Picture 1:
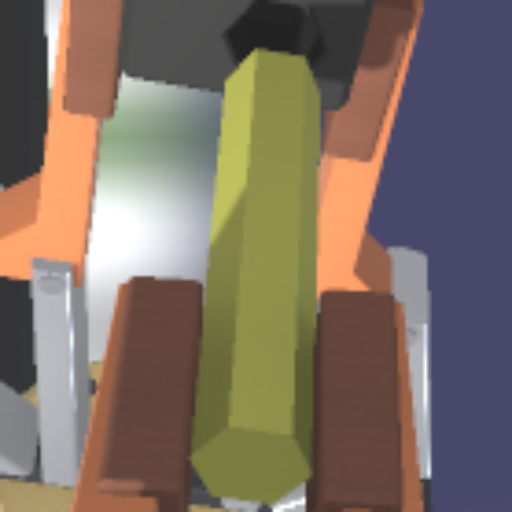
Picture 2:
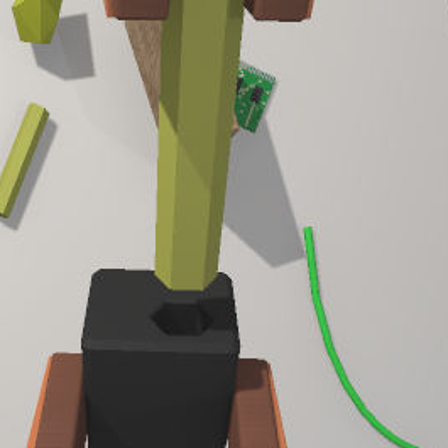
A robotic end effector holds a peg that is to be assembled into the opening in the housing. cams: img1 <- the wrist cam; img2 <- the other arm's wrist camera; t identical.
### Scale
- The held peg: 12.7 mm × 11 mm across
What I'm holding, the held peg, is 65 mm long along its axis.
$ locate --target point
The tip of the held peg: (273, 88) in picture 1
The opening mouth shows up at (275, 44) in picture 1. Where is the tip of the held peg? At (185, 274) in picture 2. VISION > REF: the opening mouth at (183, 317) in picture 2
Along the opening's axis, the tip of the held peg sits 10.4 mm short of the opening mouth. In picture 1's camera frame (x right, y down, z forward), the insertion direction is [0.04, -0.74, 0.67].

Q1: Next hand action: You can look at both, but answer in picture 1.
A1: It's lined up and straight, so guide it straight in.
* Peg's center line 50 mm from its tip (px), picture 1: (257, 359)
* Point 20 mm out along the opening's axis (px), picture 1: (270, 132)
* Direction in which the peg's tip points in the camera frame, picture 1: [0.04, -0.74, 0.67]
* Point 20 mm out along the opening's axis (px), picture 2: (188, 231)
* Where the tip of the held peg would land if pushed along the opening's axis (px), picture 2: (183, 317)
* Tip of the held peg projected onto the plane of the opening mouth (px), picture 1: (275, 44)
